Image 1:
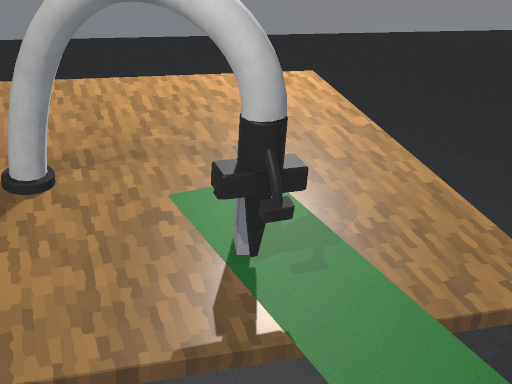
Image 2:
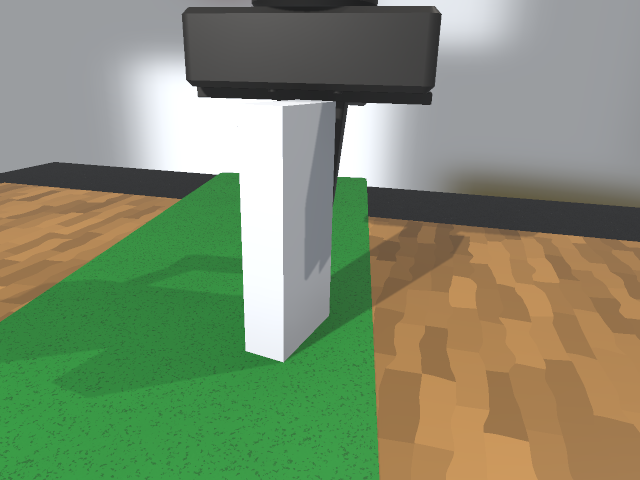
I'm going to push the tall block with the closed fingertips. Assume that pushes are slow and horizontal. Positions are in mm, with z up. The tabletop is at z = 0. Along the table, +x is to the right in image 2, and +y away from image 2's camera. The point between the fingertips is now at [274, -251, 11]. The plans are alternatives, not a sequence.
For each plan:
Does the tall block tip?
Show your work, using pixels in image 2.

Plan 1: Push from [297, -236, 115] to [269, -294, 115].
Center of mass: [290, 226]
Path: [352, 106] to [303, 112]
The push is 115 mm up, and the edge of the base is 27 mm past the center of mass.
Tipping takes table friction over about 0.2, and most tables have more.
Answer: Yes.

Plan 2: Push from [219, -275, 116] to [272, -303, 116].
Center of mass: [290, 226]
Path: [204, 106] to [308, 113]
The push is 116 mm up, and the edge of the base is 11 mm past the center of mass.
Tipping takes table friction over about 0.1, and most tables have more.
Answer: Yes.
